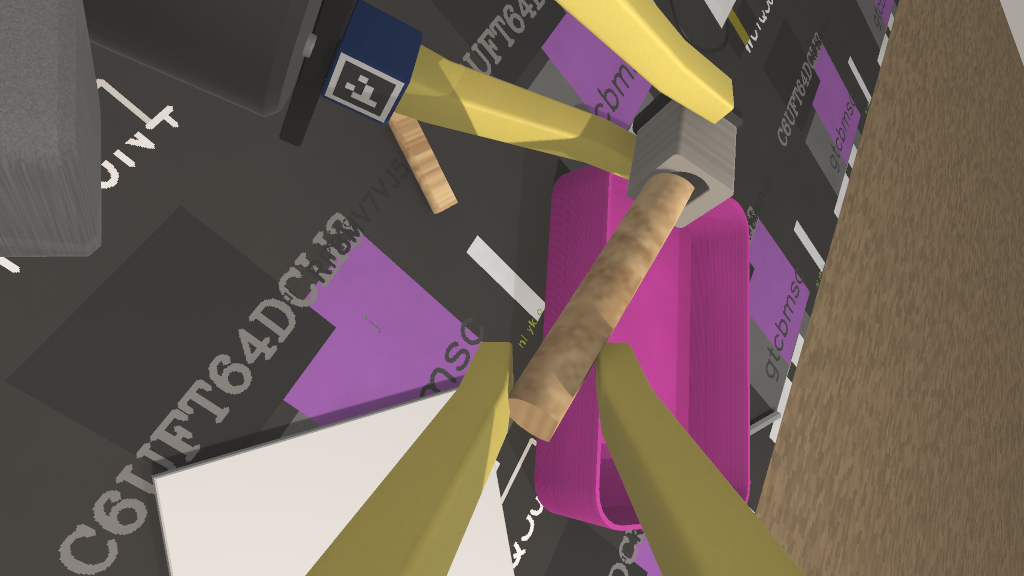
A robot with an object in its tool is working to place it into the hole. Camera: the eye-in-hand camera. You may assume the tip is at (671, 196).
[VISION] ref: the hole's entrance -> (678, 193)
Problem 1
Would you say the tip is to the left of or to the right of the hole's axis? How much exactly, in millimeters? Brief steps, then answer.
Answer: Tip at (671, 196), hole at (678, 193)
Gap along the axis ≈ 2.2 mm
Pushed straight in, it lands at (672, 189)
Its miss has a component of 6.6 px to the left
Scale that way ≈ 4.34 px/mm
Offset = 6.6 / 4.34 = 1.5 mm
=> 1.5 mm left
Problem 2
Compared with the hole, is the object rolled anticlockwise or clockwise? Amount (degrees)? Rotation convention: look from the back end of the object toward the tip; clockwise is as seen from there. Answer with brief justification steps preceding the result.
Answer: Across its tip, its midline runs from (651, 186) to (692, 206)
Matched to the hole, that would run from (655, 180) to (687, 211)
So it's rolled about 24° anticlockwise
=> 24 deg anticlockwise
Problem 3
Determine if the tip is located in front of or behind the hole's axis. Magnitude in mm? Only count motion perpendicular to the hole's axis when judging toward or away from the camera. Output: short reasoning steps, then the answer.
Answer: Tip at (671, 196), hole at (678, 193)
Gap along the axis ≈ 2.2 mm
Pushed straight in, it lands at (672, 189)
Its miss has a component of 3.7 px toward the viewer
Scale that way ≈ 2.98 px/mm
Offset = 3.7 / 2.98 = 1.2 mm
=> 1.2 mm in front
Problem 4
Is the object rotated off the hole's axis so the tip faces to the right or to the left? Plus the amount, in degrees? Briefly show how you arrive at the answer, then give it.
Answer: Tip at (671, 196)
50 mm back along its center line: (573, 358)
If it were straight, that would be at (648, 387)
The difference has a component of 77.6 px to the left
At about 5.27 px/mm, that's 77.6 / 5.27 = 14.7 mm
Its back end leans asin(14.7 / 50) = 17° that way, so its tip points to the right
=> 17 deg right
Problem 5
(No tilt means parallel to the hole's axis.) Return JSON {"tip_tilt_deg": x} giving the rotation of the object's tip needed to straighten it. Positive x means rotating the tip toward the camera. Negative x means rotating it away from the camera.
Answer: {"tip_tilt_deg": 4}
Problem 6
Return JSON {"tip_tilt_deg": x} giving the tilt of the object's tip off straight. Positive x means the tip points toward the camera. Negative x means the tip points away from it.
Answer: {"tip_tilt_deg": -4}
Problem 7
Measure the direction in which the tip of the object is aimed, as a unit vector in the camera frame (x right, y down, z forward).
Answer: [0.51, -0.70, 0.49]
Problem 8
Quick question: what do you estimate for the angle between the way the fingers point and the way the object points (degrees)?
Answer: 41
